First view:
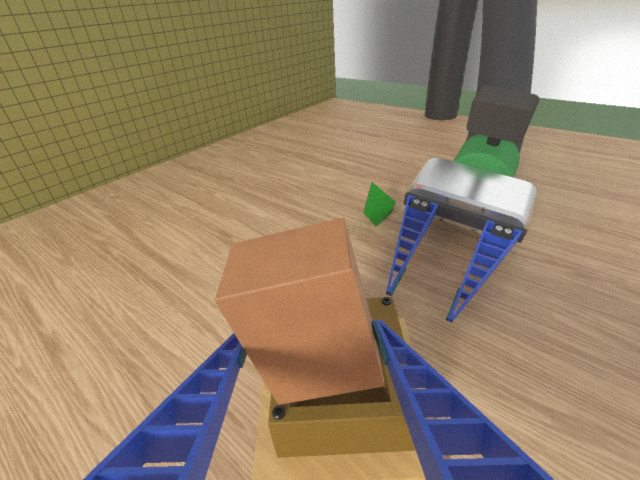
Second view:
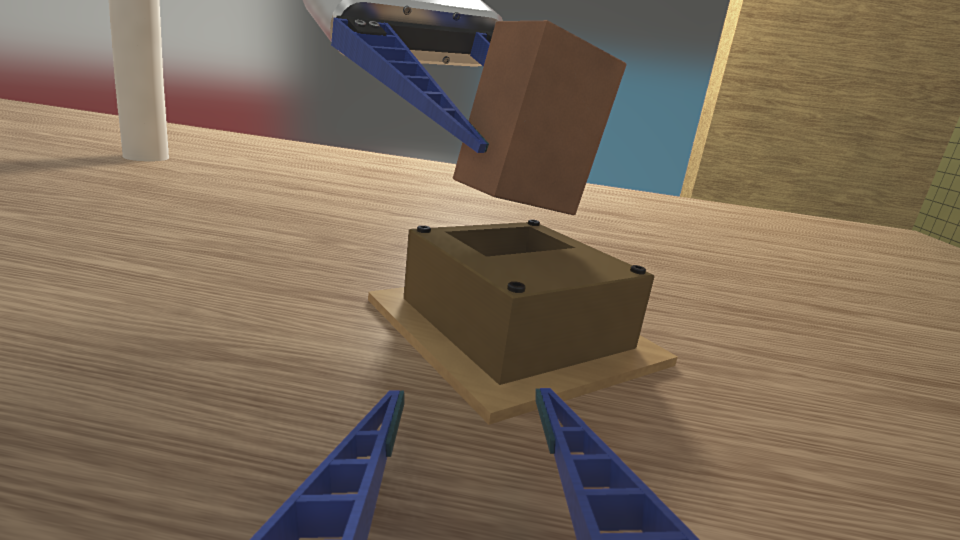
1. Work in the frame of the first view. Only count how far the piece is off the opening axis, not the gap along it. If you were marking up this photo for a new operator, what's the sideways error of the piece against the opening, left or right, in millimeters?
Left, 4 mm
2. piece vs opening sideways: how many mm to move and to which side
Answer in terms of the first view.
4 mm, right
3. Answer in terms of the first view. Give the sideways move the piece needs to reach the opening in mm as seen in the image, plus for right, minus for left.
+4 mm
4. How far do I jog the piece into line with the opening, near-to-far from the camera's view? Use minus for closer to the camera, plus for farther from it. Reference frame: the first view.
+7 mm
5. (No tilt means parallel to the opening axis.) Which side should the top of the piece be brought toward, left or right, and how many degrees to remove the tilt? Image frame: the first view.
Right, 11°
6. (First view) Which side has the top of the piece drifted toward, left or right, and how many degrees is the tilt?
Left, 11°
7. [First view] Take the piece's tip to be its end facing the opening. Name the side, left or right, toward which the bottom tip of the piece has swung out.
right
